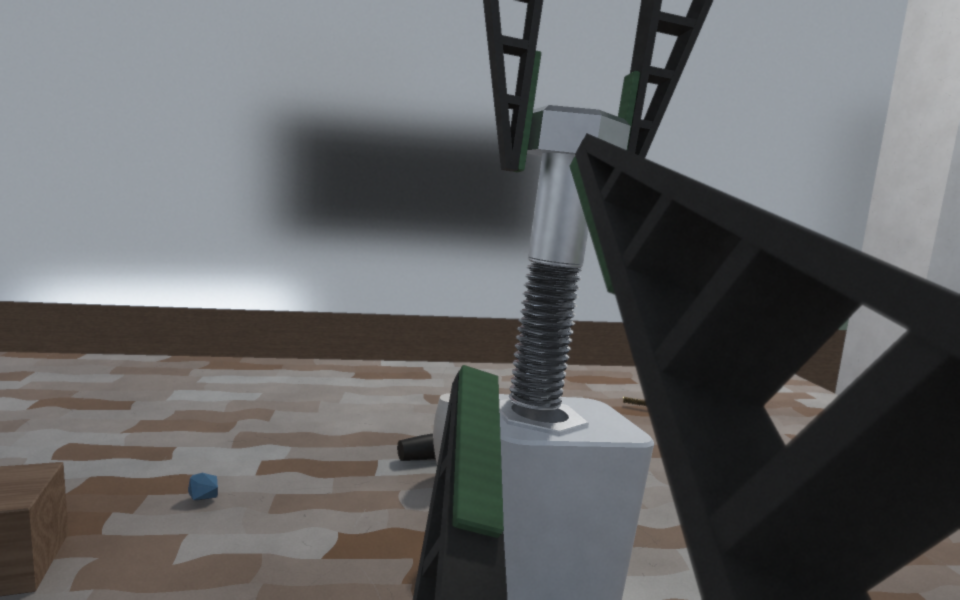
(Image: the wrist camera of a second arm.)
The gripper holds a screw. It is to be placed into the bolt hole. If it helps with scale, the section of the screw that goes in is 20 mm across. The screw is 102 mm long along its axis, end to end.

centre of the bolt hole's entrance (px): (540, 411)
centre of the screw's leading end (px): (534, 402)
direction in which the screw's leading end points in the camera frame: [-0.13, 0.98, 0.17]
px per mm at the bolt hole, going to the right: 2.8
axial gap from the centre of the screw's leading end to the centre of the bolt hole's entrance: 1.3 mm
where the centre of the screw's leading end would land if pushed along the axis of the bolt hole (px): (533, 405)
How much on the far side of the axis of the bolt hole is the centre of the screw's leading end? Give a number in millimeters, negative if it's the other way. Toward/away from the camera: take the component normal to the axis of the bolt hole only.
5.8
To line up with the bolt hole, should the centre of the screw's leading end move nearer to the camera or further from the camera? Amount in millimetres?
5.8 mm nearer
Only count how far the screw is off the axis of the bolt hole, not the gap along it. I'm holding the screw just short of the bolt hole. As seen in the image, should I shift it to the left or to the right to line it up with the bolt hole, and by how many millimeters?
To the right, 2.5 mm
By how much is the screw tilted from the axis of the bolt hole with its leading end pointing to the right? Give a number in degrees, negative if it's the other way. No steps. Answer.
1.2
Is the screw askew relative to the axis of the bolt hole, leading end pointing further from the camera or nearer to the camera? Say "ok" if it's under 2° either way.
ok
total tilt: 1.2°
